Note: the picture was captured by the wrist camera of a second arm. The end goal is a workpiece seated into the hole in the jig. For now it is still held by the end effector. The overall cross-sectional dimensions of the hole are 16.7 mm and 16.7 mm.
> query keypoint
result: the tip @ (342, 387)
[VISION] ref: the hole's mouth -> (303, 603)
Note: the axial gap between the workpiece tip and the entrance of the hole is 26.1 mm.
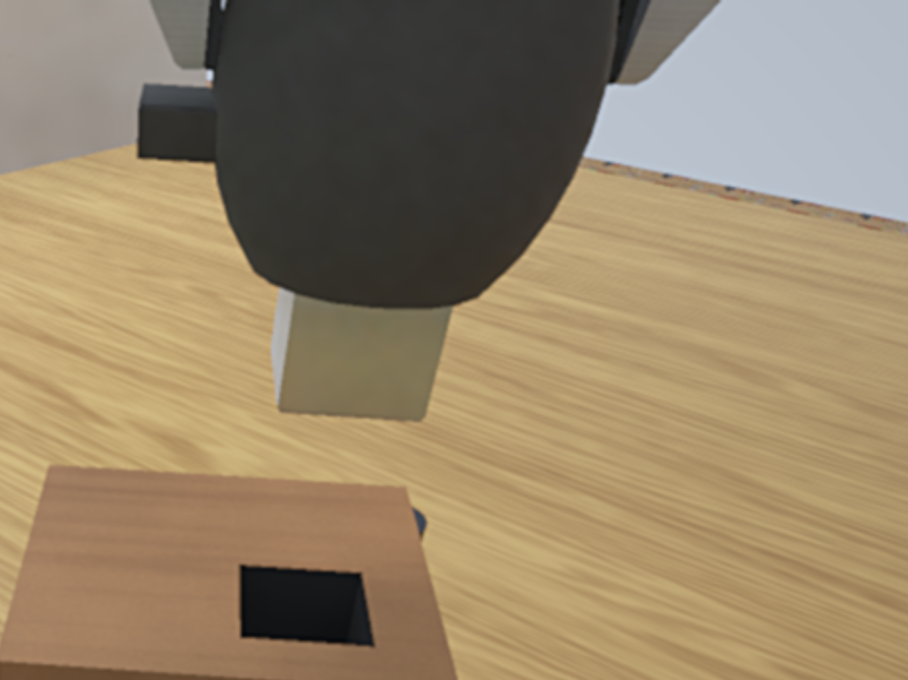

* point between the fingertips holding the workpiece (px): (405, 74)
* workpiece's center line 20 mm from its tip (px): (377, 205)
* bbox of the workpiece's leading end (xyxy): [273, 356, 419, 422]
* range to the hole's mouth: 13.5 cm
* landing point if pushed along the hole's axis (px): (309, 573)

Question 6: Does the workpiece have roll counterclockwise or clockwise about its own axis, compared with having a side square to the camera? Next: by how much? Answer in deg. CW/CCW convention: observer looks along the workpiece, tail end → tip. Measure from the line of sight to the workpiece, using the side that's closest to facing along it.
10 degrees counterclockwise

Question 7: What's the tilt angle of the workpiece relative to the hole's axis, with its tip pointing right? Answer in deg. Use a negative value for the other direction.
-1

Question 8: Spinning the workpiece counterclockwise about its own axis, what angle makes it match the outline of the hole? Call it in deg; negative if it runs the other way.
-1

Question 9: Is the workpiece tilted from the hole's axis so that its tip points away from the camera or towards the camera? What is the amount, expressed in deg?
0 degrees

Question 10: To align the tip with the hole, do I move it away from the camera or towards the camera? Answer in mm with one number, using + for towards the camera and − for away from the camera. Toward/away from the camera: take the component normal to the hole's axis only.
+7.2

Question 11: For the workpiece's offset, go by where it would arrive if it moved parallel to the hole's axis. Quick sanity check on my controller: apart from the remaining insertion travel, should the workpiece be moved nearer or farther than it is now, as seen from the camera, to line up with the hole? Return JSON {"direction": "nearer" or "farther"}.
{"direction": "nearer"}
